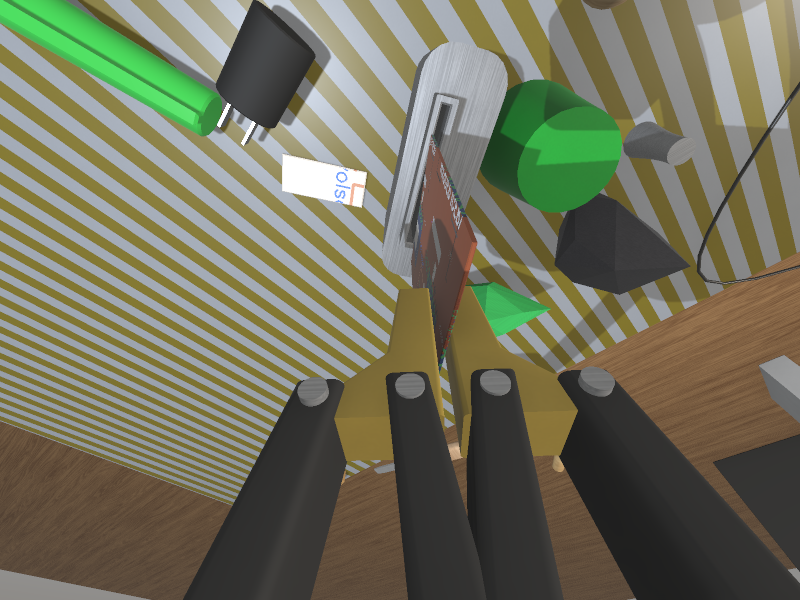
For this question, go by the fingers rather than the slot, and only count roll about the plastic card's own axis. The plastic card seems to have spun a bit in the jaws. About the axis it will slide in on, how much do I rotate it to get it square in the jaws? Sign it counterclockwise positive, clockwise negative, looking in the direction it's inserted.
10°
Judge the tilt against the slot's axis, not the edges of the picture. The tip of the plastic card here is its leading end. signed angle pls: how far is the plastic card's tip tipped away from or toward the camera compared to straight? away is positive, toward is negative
-2°
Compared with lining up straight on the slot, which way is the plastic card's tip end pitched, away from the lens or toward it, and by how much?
Toward the lens, 2°
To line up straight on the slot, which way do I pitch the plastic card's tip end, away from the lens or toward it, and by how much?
Away from the lens, 2°
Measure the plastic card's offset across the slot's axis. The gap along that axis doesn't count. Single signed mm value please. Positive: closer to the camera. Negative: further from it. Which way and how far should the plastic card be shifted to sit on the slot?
8
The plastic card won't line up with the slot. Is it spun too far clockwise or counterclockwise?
It's spun 6° too far counterclockwise.
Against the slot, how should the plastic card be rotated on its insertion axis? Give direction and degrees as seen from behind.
Clockwise 6°
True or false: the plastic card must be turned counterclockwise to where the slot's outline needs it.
False
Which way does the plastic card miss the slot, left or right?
left
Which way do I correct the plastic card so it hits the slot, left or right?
right
